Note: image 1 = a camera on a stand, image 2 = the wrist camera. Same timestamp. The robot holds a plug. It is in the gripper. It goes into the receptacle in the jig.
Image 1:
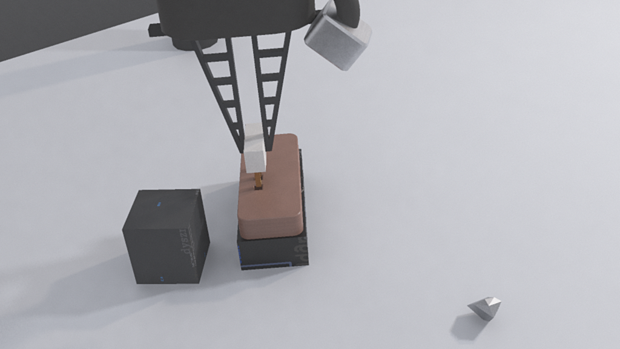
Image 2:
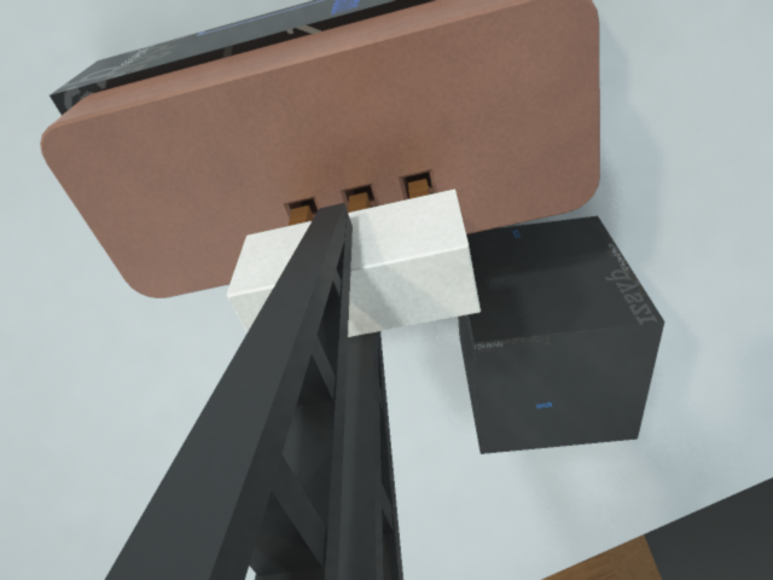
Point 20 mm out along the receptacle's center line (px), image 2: (358, 257)
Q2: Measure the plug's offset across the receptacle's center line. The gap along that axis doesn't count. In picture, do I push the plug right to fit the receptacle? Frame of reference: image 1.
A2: No
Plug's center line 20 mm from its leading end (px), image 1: (256, 151)
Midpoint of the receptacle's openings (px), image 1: (258, 177)
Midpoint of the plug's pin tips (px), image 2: (360, 202)
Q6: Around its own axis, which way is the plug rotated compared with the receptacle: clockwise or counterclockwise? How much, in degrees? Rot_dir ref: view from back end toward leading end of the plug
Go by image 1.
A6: 0°
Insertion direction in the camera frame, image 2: [-0.02, -0.61, 0.79]
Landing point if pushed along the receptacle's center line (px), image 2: (360, 198)
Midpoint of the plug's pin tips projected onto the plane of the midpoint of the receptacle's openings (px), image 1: (259, 177)
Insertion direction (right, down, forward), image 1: [0.07, 0.82, 0.57]
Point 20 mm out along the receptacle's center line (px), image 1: (255, 153)
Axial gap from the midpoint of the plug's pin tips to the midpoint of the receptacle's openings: 1.7 mm
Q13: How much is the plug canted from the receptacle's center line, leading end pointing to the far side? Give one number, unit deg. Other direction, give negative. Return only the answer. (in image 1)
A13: 0
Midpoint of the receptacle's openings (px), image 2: (361, 201)
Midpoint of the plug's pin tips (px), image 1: (259, 175)
